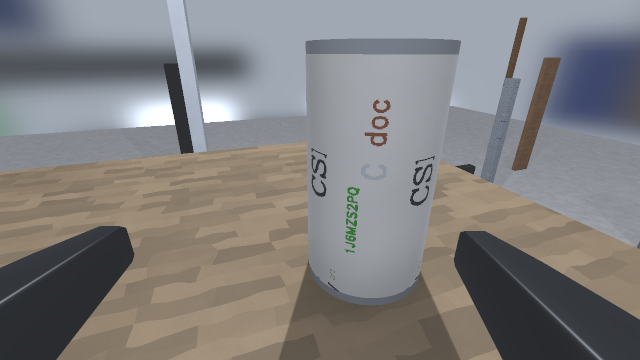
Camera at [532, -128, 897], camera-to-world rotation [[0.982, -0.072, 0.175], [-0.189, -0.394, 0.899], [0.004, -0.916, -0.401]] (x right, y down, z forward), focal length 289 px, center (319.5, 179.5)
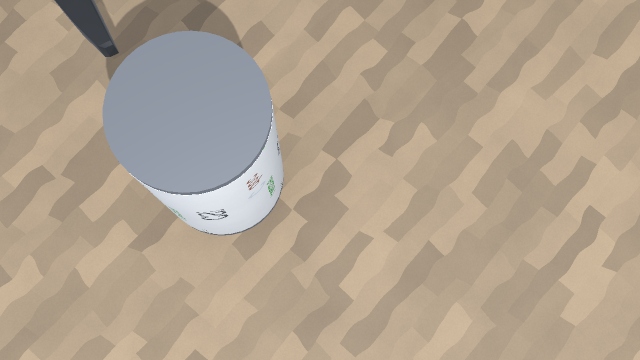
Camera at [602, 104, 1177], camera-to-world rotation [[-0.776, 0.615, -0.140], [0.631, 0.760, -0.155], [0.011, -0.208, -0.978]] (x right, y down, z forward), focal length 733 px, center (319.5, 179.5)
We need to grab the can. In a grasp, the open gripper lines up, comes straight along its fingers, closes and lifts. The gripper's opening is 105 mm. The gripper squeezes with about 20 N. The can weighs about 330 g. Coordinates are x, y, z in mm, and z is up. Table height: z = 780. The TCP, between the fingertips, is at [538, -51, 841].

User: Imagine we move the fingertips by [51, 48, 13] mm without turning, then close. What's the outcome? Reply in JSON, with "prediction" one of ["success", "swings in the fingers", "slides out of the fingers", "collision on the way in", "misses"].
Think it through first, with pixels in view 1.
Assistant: Open fingertips: [279, 149] and [496, 151]
Their height above the table: 74 mm
Way in: clear.
The fingers overlap it by 25 mm from their tips.
Width at the pads: 63 mm
Once gripped, the pads press on it about 15° from head-on.
Weight: about 330 g
Center of mass: [369, 169]
The pads can hold that.
Answer: {"prediction": "success"}

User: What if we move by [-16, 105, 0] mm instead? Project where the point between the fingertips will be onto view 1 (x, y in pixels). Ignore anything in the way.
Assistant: [250, 149]

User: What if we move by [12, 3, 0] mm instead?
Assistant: [328, 234]

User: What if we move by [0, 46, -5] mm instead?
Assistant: [282, 194]

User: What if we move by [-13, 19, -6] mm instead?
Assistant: [254, 232]

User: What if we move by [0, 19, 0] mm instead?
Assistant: [287, 214]

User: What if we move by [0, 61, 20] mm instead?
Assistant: [278, 134]

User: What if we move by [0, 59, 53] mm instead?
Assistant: [274, 61]
